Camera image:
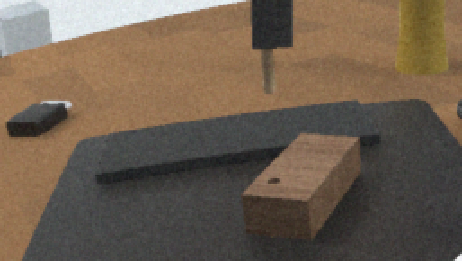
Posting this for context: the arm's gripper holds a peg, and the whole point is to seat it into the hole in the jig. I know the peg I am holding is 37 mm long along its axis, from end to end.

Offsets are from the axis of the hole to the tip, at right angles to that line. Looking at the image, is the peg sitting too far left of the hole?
No
